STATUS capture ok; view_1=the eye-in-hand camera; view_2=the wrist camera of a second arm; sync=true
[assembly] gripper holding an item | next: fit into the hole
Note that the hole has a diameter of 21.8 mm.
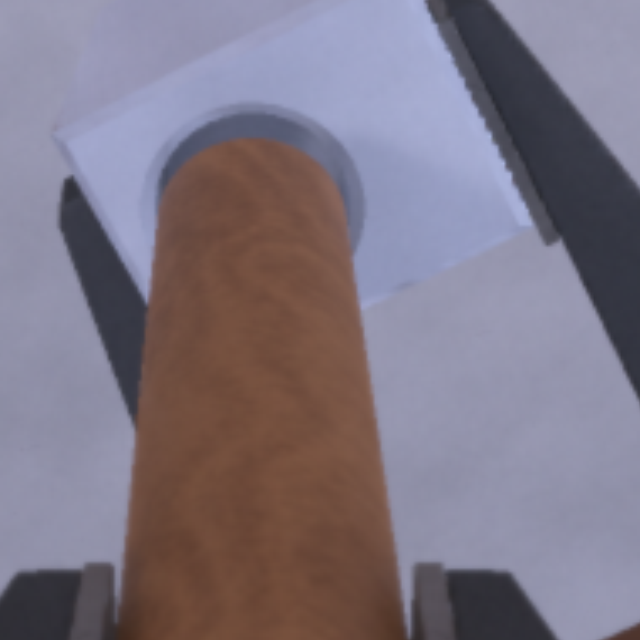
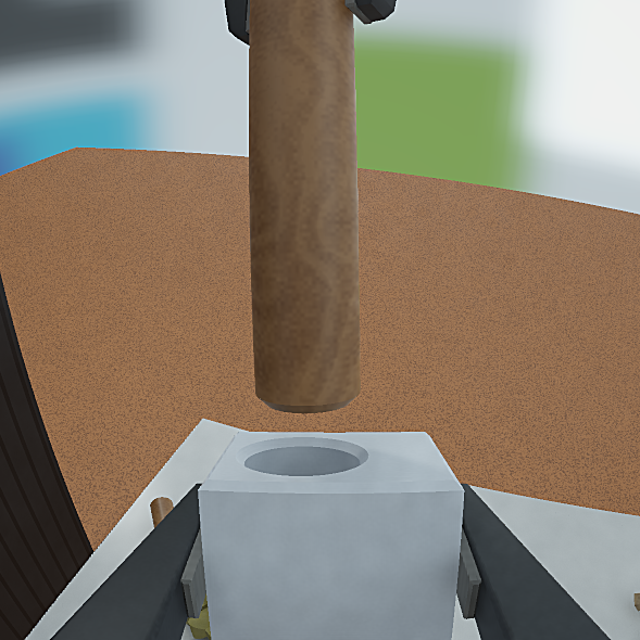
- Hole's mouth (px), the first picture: (252, 211)
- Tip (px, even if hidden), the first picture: (251, 218)
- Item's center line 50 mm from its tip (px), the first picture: (257, 471)
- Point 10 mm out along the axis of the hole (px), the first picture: (252, 242)
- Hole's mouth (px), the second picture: (302, 454)
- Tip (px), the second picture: (308, 401)
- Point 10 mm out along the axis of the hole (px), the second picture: (301, 402)
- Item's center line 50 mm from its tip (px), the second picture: (302, 132)
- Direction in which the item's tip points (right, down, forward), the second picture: [0.02, 0.99, 0.12]
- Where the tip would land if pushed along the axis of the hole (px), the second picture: (308, 451)
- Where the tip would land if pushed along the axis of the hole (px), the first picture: (251, 189)
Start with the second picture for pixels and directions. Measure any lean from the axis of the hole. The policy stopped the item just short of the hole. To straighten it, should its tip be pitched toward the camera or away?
Its tip should be pitched toward the camera.
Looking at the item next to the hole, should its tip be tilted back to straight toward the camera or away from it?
Its tip should be tilted back toward the camera.
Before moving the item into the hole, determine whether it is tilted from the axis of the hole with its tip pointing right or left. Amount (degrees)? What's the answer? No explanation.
Right, 1°
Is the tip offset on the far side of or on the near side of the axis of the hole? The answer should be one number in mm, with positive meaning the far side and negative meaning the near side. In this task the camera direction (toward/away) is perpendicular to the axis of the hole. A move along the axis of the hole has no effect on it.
2.3
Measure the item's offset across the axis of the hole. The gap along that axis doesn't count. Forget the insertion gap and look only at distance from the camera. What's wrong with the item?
Too far from the camera.
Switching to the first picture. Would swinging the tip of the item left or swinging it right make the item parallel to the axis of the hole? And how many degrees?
Right, 1°
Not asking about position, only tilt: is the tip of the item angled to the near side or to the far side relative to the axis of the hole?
Near side
